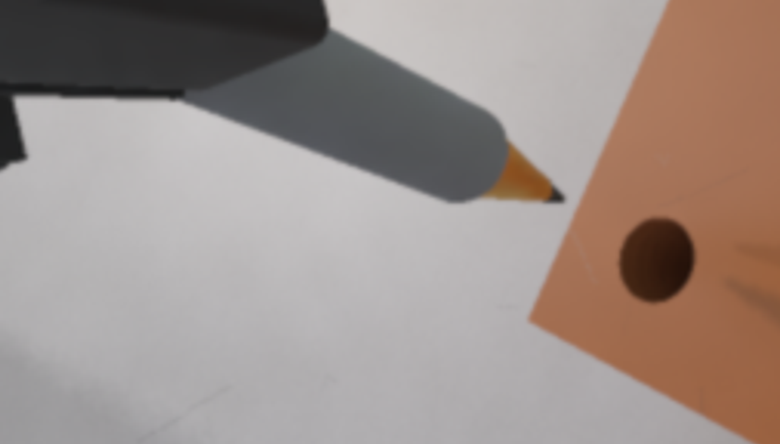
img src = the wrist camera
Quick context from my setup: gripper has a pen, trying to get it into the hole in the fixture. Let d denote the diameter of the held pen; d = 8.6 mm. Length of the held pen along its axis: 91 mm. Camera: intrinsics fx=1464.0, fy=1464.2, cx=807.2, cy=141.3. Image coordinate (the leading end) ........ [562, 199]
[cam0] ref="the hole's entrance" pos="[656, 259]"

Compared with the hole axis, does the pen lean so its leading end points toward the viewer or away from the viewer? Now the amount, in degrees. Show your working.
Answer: If it were straight, the pen would be seen about 34° from end-on
It's seen about 27° from end-on
Its back end leans 34 - 27 = 7° toward the viewer, so its leading end points away from the viewer
Answer: Away, 7°
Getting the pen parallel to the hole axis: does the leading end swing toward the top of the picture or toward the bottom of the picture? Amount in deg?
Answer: Up, 3°
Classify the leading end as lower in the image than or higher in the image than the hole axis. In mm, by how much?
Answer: Higher, 3.4 mm
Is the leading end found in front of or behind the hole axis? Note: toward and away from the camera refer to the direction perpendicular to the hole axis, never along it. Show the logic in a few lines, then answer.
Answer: Leading end at [562, 199], hole at [656, 259]
Gap along the axis ≈ 12.0 mm
Pushed straight in, it lands at [623, 217]
Its miss has a component of 43.1 px away from the viewer
Scale that way ≈ 8.21 px/mm
Offset = 43.1 / 8.21 = 5.2 mm
Answer: Behind
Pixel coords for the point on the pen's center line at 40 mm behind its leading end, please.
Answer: [336, 97]
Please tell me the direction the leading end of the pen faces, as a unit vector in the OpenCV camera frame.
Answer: [0.26, 0.22, 0.94]
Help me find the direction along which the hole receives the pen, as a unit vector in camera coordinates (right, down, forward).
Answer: [0.39, 0.20, 0.90]
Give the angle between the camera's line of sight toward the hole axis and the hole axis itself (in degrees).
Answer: 30°
